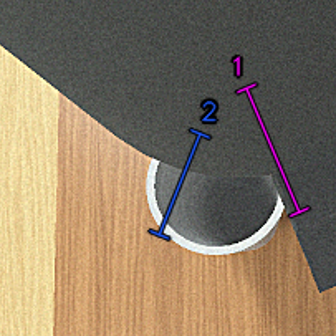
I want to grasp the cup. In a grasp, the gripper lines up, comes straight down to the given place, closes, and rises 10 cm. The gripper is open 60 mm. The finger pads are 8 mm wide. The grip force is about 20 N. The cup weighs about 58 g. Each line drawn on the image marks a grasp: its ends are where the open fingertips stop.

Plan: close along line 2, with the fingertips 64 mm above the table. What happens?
It slips out as the fingers close.
